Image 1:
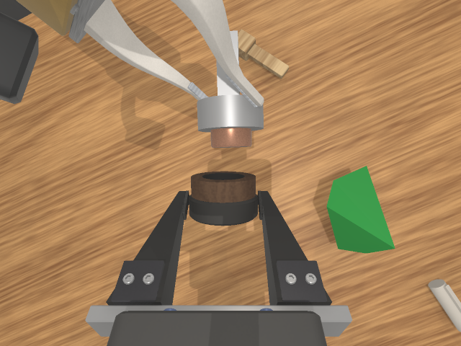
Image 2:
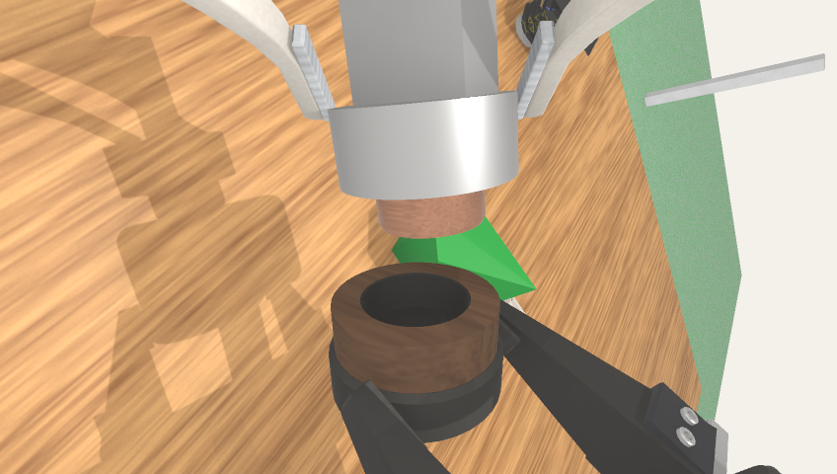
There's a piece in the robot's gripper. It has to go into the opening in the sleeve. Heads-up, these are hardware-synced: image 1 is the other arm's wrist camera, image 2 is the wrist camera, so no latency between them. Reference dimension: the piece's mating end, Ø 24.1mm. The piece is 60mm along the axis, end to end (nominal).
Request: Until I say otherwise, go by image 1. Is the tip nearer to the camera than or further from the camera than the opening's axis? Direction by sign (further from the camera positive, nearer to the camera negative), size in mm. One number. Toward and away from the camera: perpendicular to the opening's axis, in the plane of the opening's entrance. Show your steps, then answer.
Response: Image 1: tip at x=231, y=147, opening at x=223, y=176
Image 2: tip at x=432, y=220, opening at x=415, y=296
Let g be the gap along the axis, d the offset away from image 1's camera, and s the offset to the right in image 1
s ≈ 4.8 mm
In image 1 it looks 17.0 mm out along the axis: 0.99 g + 0.17 d = 17.0
In image 2 it looks 4.0 mm across the axis (right is positive): -0.8 d + 0.59 s = 4.0
Solving: g = 17.4 mm, d = -1.5 mm
Answer: -1.5
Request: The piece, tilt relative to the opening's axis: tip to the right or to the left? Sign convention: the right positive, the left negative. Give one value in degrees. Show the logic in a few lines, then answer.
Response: Tip at x=231, y=147
30 mm back along its center line: x=229, y=95
If it were straight, that would be at x=231, y=94
The difference has a component of 1.6 px to the left
At about 1.73 px/mm, that's 1.6 / 1.73 = 0.9 mm
Its back end leans asin(0.9 / 30) = 2° that way, so its tip points to the right
Answer: +2
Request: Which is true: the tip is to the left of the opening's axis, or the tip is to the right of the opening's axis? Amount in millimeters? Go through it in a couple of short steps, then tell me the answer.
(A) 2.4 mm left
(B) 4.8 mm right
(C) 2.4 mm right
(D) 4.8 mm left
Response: Tip at x=231, y=147, opening at x=223, y=176
Gap along the axis ≈ 17.6 mm
Pushed straight in, it lands at x=231, y=176
Its miss has a component of 8.0 px to the right
Scale that way ≈ 1.66 px/mm
Offset = 8.0 / 1.66 = 4.8 mm
Answer: B
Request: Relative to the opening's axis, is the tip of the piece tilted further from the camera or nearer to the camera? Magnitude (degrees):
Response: Nearer, 4°
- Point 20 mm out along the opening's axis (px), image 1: x=223, y=142
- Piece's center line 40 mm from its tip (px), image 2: x=415, y=24
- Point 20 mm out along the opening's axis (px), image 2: x=414, y=214
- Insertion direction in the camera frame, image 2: [0.01, 0.94, 0.35]
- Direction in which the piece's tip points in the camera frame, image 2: [0.09, 0.94, 0.33]
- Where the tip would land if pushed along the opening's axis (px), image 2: x=432, y=290
